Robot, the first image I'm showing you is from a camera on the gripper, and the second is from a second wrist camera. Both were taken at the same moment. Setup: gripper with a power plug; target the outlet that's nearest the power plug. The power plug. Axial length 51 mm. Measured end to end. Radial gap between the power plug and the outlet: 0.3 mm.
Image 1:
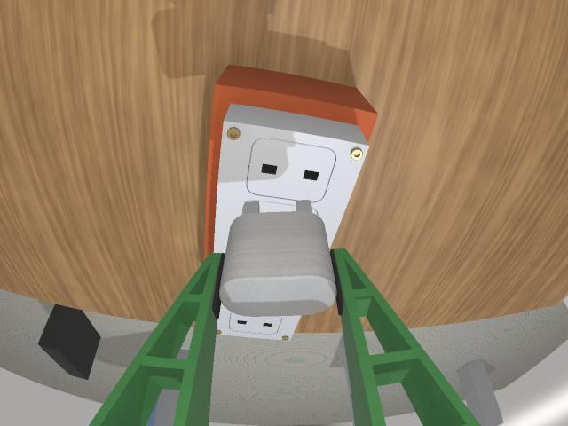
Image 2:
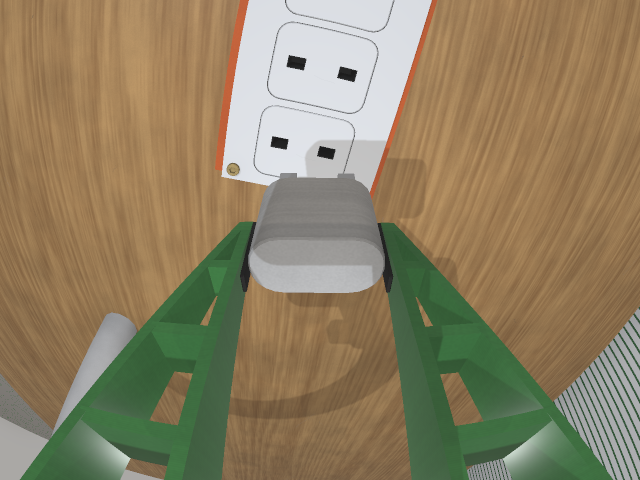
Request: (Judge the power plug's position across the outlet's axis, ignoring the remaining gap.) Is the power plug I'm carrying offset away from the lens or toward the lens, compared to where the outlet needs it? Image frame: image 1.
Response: It's offset toward the lens.

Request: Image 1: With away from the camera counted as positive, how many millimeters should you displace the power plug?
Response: 1.6 mm

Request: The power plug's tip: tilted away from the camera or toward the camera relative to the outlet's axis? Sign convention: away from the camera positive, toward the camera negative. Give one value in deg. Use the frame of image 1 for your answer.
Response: 2

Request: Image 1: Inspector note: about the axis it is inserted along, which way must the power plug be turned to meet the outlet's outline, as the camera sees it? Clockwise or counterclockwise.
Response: clockwise

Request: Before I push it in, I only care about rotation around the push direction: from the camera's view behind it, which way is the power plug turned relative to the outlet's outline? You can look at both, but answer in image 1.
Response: Counterclockwise

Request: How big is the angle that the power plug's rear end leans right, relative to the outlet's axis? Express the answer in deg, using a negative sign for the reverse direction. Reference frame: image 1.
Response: 0
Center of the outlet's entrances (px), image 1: (290, 172)
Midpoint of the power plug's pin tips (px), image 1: (277, 203)
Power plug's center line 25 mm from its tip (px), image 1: (277, 242)
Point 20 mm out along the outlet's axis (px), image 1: (292, 195)
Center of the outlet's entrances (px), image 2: (303, 147)
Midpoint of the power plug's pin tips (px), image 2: (317, 177)
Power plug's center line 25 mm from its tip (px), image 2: (316, 212)
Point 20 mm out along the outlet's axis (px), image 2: (300, 165)
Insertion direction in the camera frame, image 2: [-0.01, -0.56, 0.83]
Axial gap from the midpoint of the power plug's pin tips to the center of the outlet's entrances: 28.1 mm
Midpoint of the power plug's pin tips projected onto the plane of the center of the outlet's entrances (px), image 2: (318, 151)
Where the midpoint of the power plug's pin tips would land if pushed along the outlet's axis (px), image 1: (276, 170)
